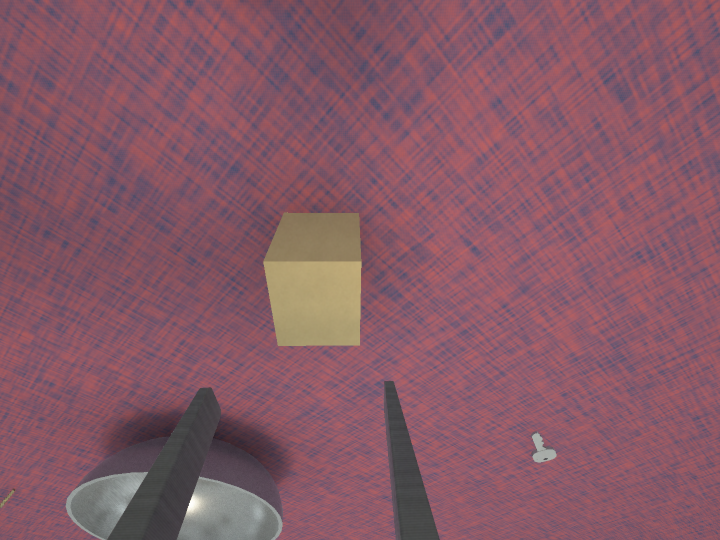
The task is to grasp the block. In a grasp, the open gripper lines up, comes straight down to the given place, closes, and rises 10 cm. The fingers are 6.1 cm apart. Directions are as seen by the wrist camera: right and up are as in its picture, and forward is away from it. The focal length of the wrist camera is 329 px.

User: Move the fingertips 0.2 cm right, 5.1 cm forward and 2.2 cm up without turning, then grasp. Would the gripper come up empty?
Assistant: No

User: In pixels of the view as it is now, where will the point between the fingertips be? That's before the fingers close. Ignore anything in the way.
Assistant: (320, 316)

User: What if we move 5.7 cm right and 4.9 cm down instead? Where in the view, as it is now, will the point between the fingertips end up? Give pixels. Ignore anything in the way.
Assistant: (455, 530)

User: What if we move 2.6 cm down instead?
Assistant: (300, 466)

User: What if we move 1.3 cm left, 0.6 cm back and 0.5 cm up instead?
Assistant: (259, 388)

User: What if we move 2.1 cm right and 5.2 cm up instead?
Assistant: (358, 253)
